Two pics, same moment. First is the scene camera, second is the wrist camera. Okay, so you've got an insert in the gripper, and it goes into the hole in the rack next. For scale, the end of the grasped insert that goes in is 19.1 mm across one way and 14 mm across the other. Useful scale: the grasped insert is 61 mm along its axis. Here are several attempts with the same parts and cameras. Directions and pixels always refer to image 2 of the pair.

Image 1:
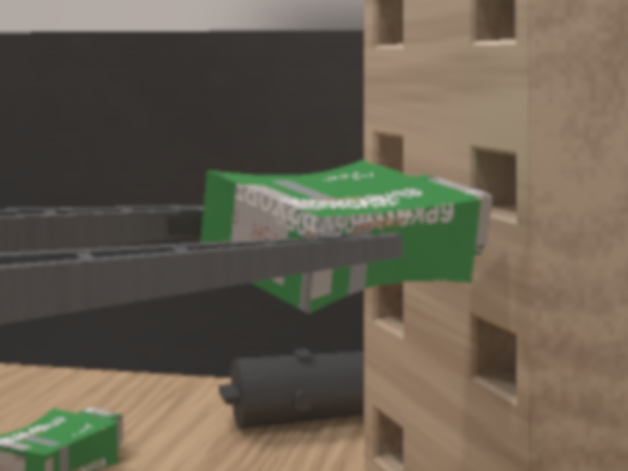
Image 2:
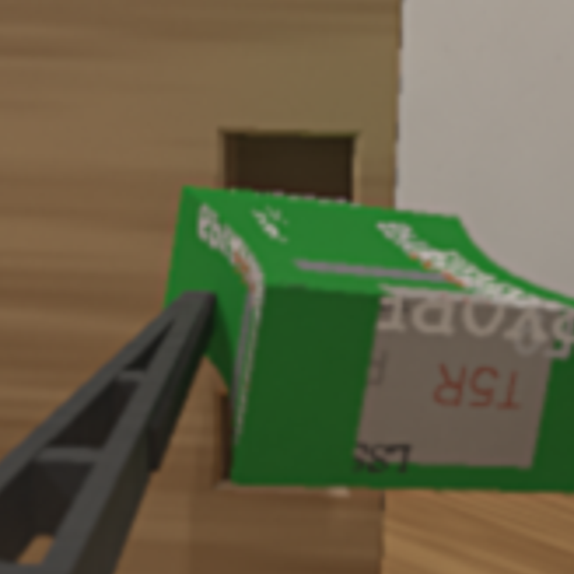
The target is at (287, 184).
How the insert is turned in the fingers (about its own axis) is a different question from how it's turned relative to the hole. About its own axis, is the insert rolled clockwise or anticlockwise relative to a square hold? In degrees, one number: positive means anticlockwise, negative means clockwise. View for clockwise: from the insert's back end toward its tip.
-8.2
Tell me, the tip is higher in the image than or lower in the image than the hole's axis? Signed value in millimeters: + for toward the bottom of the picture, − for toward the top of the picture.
+6.5
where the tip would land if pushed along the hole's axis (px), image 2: (286, 226)

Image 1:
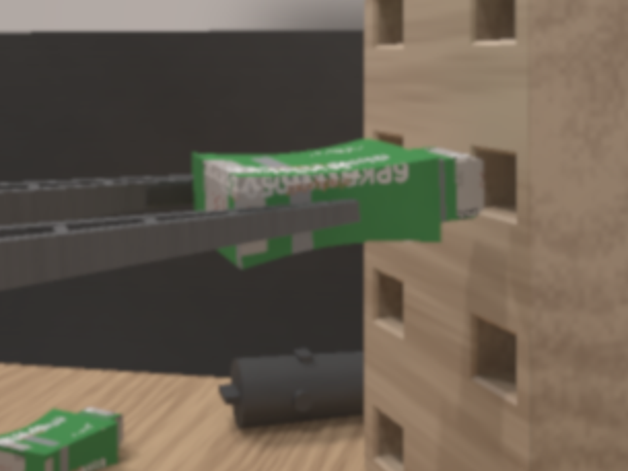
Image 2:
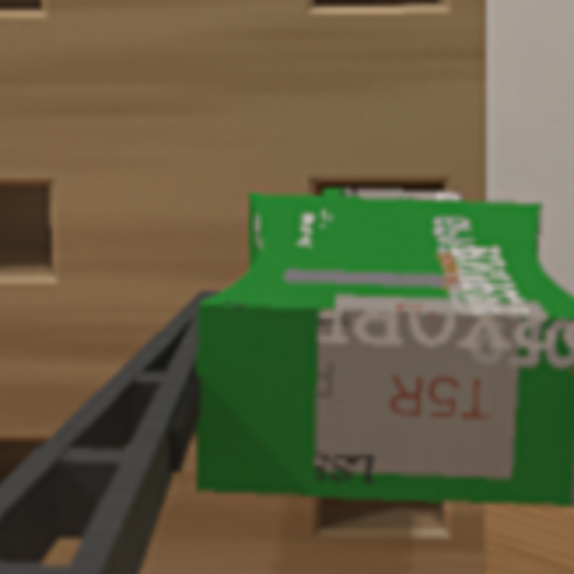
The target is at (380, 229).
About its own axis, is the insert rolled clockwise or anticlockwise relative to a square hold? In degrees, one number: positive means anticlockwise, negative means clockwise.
0.0
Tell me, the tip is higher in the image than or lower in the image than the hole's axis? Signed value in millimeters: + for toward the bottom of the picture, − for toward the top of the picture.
-1.2
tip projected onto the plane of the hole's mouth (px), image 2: (389, 221)

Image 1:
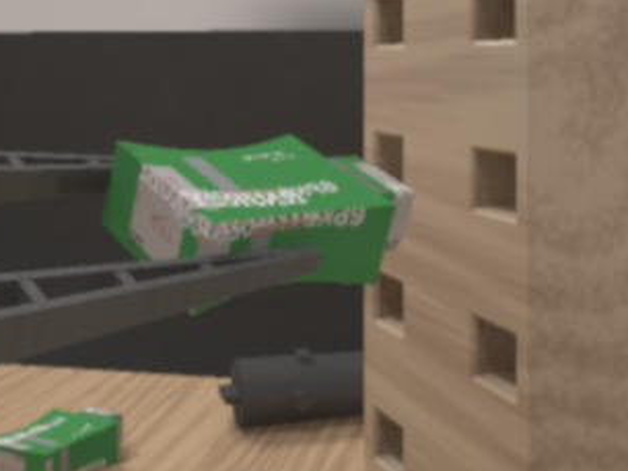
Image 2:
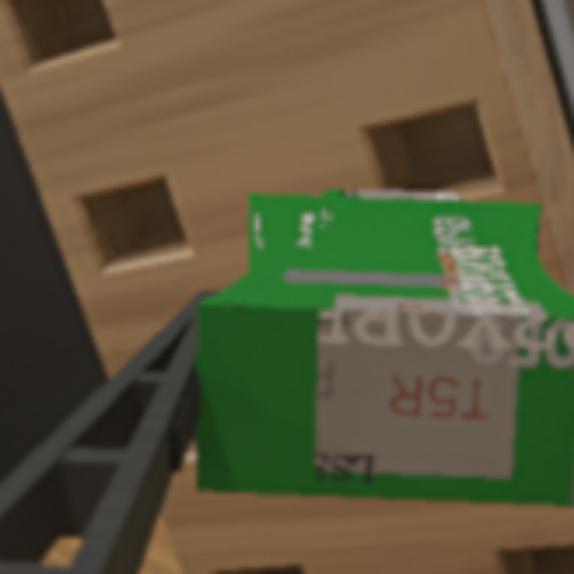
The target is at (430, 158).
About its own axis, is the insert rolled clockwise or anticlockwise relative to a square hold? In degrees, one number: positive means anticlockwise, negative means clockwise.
0.0
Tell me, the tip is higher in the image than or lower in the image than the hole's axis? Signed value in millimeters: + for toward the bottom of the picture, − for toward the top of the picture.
+2.8
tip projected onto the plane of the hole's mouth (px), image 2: (435, 175)

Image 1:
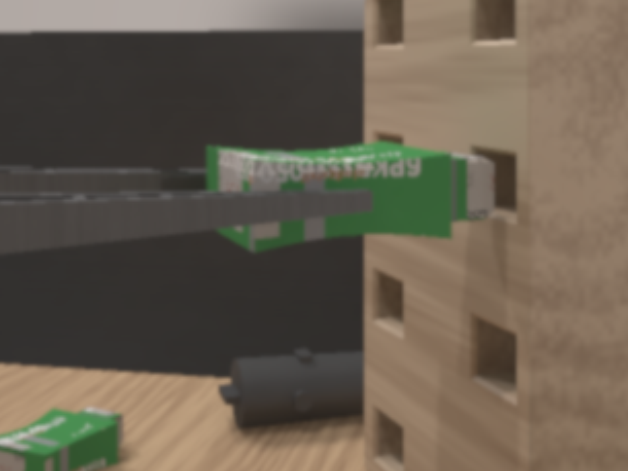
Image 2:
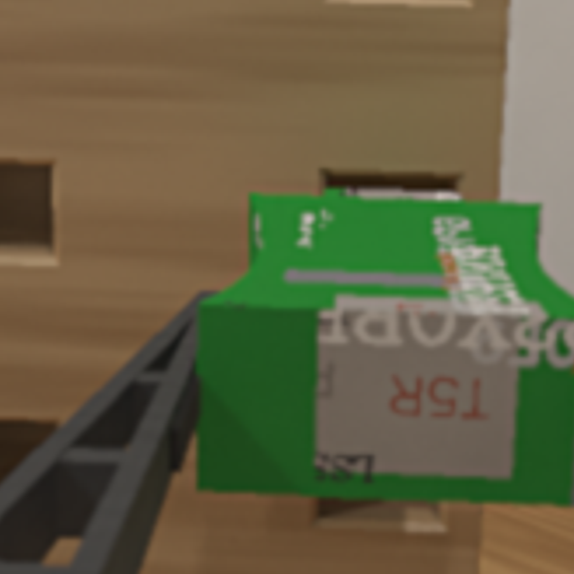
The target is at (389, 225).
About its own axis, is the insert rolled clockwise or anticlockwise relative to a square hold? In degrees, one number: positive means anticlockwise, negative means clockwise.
0.0
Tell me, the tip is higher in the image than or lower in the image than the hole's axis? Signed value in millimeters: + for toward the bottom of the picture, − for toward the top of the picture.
0.0
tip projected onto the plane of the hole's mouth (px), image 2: (389, 225)

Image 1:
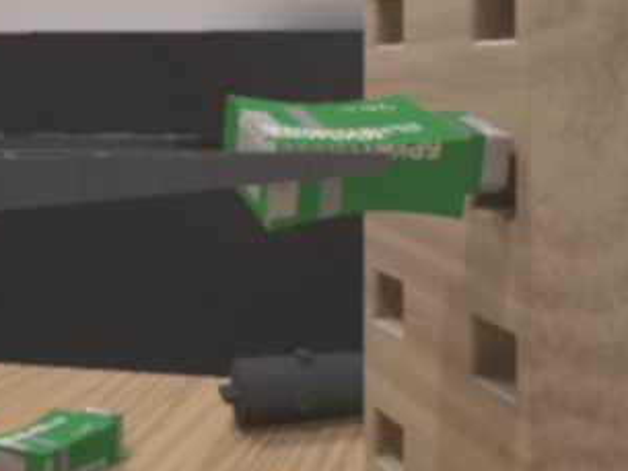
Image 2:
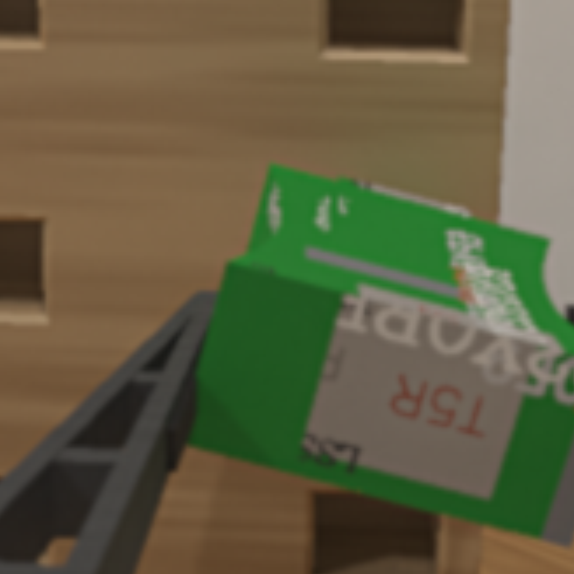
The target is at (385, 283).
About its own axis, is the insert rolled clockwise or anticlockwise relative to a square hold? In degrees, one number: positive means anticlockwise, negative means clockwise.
-13.5
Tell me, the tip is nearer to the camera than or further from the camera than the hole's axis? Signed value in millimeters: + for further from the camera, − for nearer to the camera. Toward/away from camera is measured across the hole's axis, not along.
-7.7
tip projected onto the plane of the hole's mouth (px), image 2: (389, 232)

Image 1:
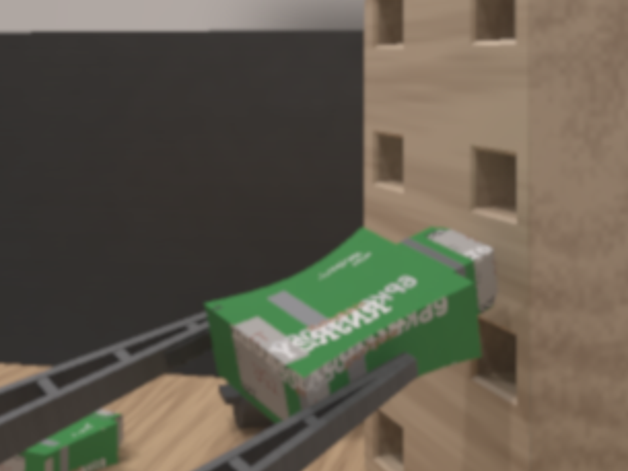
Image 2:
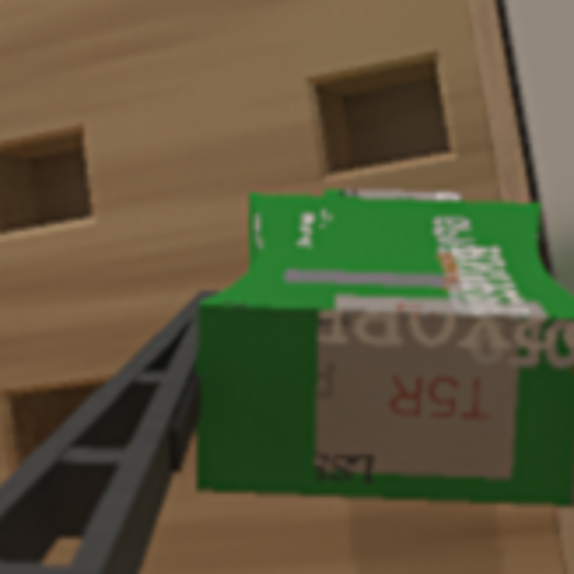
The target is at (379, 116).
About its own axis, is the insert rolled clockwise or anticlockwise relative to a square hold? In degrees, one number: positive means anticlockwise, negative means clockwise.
0.0
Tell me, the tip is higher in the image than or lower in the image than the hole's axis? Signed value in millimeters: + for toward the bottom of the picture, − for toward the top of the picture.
+17.5
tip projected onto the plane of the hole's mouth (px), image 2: (399, 232)
